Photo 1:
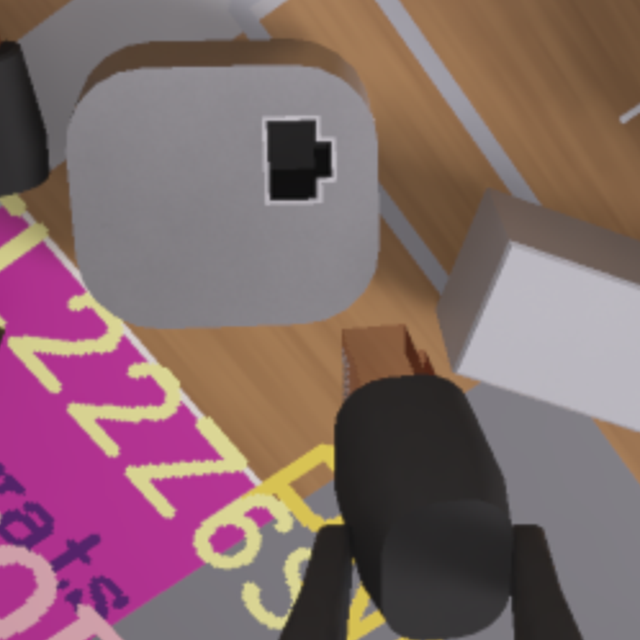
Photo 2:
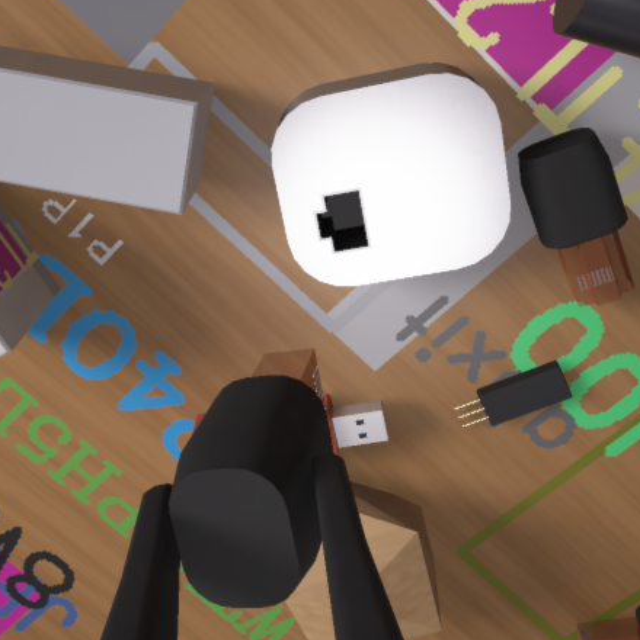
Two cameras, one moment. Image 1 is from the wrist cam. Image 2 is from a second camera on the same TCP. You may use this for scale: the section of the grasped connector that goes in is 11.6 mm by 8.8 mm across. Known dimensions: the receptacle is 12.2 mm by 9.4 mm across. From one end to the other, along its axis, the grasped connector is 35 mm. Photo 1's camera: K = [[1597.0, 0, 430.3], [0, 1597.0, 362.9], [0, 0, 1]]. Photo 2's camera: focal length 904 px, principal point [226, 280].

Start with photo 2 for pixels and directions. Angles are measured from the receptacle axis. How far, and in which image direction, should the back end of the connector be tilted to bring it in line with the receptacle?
8° to the right
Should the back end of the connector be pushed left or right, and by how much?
Right, 8°
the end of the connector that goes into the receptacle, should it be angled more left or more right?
left
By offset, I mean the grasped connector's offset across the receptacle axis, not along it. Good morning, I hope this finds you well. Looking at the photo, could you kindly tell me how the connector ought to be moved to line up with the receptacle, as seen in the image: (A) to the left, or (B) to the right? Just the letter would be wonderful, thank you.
B
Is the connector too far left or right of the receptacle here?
left
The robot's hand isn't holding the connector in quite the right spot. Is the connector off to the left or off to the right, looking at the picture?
It's off to the left.
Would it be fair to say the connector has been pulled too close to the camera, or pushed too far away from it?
pushed
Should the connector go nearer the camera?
Yes
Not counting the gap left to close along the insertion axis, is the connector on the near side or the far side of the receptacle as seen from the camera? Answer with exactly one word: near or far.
far
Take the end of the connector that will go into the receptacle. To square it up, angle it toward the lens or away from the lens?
Toward the lens
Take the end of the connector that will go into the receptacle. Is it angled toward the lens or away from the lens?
Away from the lens
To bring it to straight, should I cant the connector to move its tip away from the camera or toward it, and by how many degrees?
Tip toward the camera, 4°
